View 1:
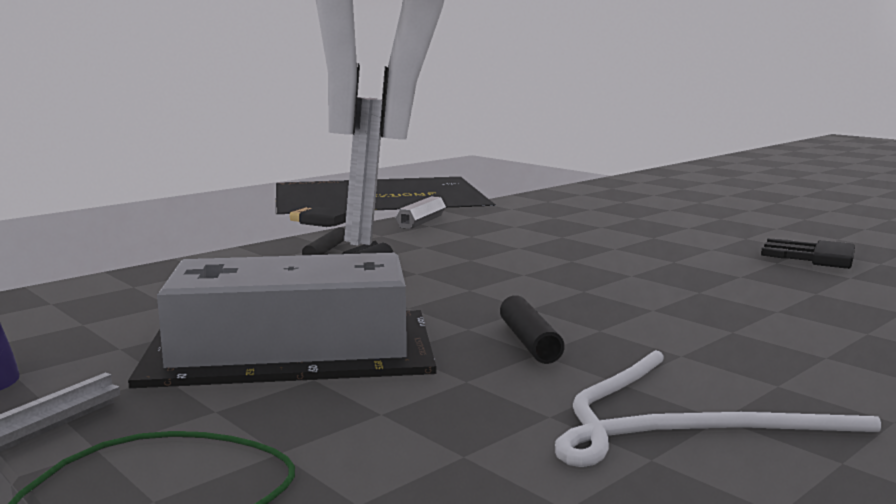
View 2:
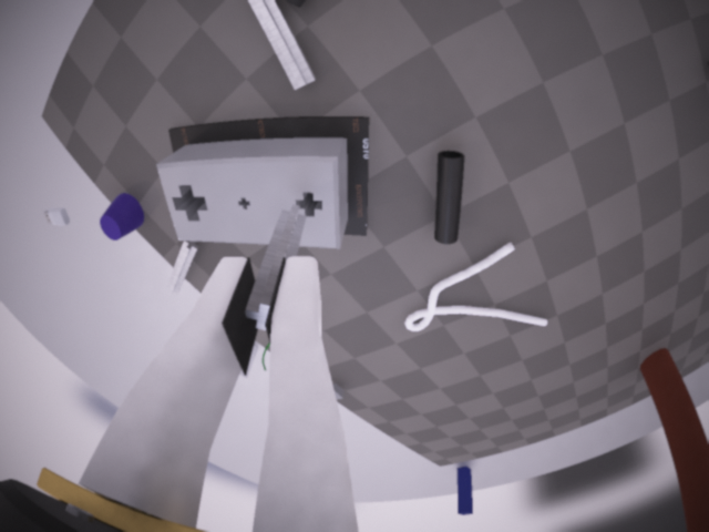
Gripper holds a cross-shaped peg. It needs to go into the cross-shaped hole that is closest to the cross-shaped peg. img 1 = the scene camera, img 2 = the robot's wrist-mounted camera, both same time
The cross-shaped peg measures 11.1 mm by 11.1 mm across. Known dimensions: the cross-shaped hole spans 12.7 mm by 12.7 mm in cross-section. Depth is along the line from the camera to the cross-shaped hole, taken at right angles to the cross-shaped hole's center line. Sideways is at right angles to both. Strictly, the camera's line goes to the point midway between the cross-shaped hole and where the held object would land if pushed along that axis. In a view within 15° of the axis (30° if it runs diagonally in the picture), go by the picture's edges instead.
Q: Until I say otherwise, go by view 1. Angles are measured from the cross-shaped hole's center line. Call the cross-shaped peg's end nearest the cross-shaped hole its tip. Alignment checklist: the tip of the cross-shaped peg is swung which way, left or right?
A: left

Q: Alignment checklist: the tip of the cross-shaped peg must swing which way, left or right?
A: right

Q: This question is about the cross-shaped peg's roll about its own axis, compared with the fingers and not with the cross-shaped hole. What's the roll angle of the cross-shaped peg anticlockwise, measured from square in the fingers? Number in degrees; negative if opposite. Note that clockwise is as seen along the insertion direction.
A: -18

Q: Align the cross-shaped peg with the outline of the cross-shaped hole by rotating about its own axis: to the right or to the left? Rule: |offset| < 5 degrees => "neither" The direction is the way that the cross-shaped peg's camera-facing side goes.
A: right

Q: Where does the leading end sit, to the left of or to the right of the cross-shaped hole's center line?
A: left

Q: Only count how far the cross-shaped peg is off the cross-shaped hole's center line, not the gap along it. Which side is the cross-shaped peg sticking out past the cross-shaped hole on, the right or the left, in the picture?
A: left

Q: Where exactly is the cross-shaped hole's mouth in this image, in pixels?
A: [369, 266]

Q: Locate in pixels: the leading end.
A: [358, 242]

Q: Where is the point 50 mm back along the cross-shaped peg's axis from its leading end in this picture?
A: [367, 123]

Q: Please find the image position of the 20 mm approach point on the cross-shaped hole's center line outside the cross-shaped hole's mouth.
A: [368, 220]

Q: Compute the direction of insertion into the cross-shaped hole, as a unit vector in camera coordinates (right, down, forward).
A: [0.00, 0.97, 0.25]

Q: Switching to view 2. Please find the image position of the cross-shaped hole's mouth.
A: [308, 204]

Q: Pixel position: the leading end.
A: [293, 215]

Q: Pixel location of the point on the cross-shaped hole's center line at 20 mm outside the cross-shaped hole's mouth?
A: [298, 227]

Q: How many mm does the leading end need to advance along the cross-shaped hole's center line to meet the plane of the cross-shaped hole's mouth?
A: 10.7 mm

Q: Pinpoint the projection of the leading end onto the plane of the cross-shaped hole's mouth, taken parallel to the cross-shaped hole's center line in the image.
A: [299, 204]

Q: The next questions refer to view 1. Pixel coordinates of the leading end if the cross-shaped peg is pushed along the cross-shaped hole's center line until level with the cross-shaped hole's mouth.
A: [358, 266]

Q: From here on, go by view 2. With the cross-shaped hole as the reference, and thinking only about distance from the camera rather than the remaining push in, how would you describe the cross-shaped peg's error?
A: Further from the camera than the target

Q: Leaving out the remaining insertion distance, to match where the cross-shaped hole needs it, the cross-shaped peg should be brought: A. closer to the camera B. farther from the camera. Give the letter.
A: A

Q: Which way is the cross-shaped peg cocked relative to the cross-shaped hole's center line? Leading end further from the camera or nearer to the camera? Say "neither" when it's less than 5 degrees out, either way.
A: neither

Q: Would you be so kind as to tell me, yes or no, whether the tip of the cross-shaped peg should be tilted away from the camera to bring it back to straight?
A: No
